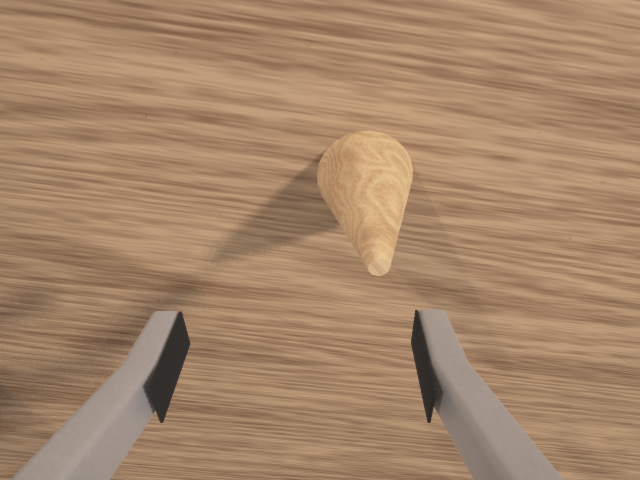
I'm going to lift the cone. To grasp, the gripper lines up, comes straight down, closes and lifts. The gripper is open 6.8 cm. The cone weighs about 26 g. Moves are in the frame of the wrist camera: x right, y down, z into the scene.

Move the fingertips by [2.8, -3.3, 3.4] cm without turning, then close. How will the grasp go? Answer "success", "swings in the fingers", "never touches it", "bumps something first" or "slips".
success

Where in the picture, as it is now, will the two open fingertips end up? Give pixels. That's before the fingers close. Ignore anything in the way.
[286, 222] and [466, 220]

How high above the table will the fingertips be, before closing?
4.6 cm

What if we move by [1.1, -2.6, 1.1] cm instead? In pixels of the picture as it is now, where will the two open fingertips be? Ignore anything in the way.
[231, 241] and [440, 239]

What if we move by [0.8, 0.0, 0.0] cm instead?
[213, 327] and [440, 326]

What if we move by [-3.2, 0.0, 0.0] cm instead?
[80, 327] and [305, 326]

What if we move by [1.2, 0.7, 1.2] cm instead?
[234, 343] and [442, 342]
